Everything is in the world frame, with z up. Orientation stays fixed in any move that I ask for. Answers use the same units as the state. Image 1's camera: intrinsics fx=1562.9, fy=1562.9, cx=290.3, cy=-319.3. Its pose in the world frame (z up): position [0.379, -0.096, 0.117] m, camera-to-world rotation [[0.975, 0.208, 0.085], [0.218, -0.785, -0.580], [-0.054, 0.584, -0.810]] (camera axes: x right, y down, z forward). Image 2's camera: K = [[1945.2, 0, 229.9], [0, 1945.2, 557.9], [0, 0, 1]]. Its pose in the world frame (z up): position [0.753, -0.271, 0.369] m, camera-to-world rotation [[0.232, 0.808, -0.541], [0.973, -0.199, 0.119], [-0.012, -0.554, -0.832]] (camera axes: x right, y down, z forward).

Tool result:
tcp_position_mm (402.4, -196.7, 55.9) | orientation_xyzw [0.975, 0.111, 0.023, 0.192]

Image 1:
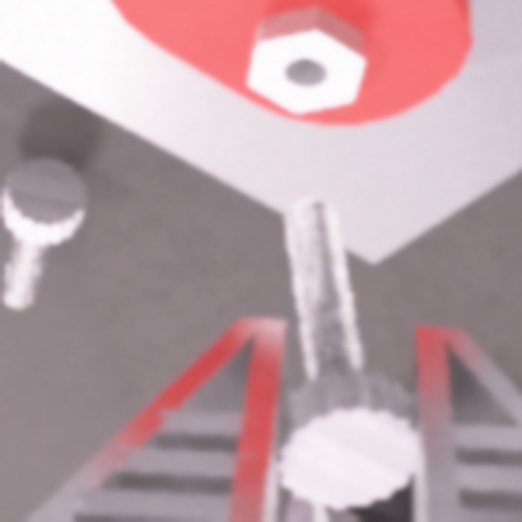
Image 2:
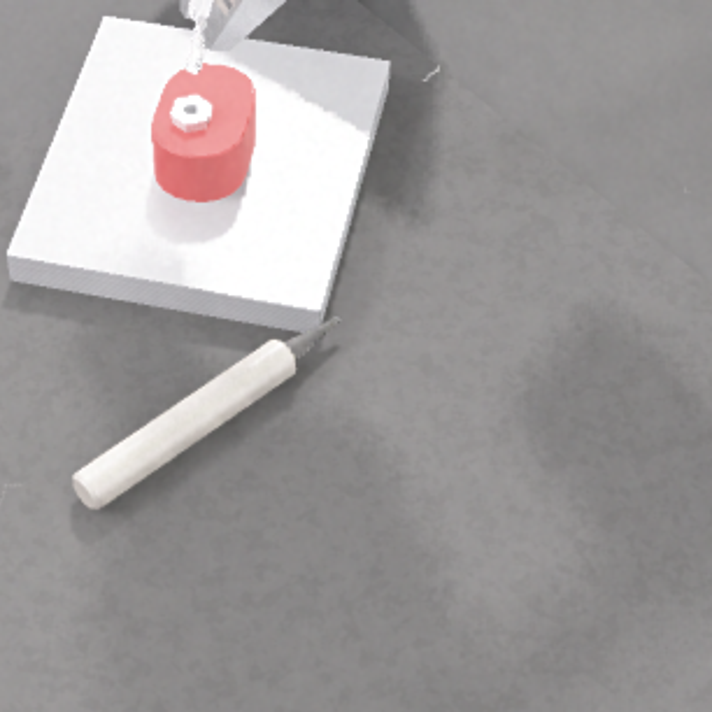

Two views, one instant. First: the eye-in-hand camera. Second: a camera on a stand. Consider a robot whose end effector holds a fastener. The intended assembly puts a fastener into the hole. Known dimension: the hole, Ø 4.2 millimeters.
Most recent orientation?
[0.975, 0.111, 0.023, 0.192]
